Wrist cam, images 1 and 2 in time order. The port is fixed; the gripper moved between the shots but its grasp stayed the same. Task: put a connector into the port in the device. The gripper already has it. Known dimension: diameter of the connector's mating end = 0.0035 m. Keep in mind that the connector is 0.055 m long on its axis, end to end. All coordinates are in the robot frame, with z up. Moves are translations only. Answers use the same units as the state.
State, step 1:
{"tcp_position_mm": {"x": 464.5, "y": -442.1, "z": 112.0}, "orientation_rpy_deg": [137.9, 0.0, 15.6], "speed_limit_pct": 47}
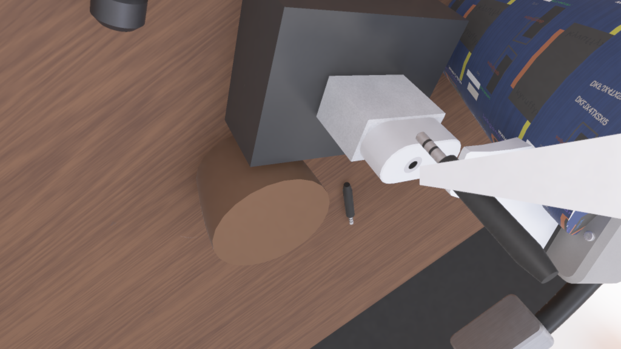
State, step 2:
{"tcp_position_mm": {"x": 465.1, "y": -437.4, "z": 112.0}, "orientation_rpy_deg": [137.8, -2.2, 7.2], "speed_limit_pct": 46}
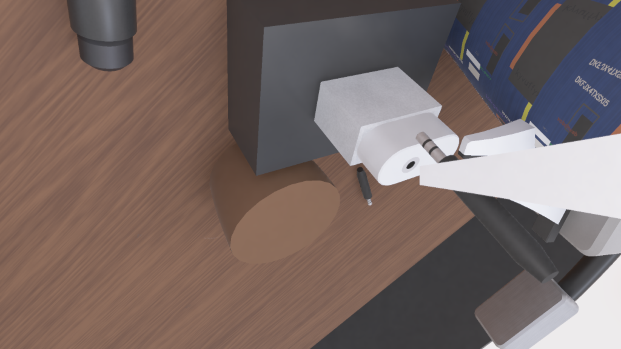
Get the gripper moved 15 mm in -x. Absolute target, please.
{"x": 450.1, "y": -437.4, "z": 112.0}

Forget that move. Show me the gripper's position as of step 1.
{"x": 464.5, "y": -442.1, "z": 112.0}
